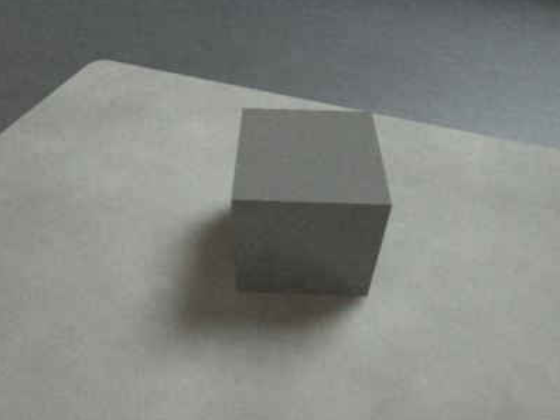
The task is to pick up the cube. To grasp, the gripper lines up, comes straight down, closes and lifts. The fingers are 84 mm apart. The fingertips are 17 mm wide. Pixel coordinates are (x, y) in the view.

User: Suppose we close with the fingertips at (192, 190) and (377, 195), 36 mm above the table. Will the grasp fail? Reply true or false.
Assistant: false
